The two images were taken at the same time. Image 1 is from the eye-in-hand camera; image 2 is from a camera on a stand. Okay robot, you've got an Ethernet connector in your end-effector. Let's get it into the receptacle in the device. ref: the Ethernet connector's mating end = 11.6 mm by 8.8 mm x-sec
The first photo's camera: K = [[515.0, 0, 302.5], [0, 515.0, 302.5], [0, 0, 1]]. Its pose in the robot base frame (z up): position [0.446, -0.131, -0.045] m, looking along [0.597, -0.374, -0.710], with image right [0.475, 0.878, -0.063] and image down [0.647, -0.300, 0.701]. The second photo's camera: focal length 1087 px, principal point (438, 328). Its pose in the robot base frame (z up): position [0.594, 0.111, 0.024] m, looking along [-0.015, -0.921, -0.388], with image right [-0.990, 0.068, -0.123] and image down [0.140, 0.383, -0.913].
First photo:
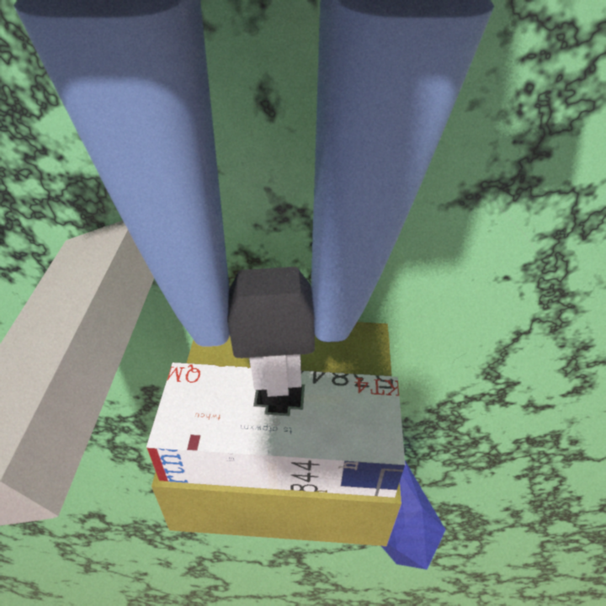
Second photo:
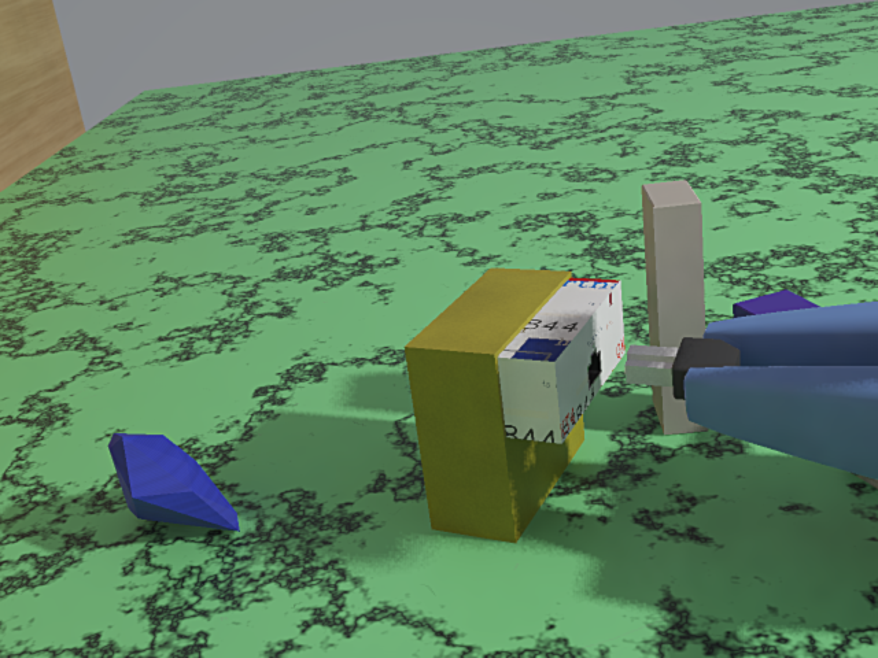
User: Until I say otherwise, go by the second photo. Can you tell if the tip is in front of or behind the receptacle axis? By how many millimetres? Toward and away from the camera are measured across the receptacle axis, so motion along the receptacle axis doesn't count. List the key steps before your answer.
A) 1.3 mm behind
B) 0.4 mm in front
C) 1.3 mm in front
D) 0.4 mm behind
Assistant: The second photo: tip at (629, 363), receptacle at (594, 369)
The first photo: tip at (277, 378), receptacle at (279, 395)
Let g be the gap along the axis, d the offset away from the second photo's camera, and s the offset downward in the second photo
s ≈ -2.7 mm
In the second photo it looks 10.5 mm out along the axis: 0.95 g + 0.31 d = 10.5
In the first photo it looks -0.4 mm across the axis (right is positive): -0.83 d + 0.55 s = -0.4
Solving: g = 11.5 mm, d = -1.3 mm
Final answer: C
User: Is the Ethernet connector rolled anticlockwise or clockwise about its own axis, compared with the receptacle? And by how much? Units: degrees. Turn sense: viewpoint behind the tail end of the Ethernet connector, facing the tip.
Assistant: 8° anticlockwise
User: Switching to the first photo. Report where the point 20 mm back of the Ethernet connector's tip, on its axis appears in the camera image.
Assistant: (272, 322)
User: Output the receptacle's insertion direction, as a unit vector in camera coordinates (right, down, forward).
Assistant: [-0.02, 0.71, 0.70]
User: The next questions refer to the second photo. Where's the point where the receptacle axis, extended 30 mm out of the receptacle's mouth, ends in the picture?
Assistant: (689, 377)
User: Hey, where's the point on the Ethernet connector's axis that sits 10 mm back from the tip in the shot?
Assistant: (661, 366)
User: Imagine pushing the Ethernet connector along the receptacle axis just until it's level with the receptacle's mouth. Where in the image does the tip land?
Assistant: (594, 360)
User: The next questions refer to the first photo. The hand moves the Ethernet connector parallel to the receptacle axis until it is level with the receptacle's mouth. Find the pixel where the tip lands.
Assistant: (278, 404)
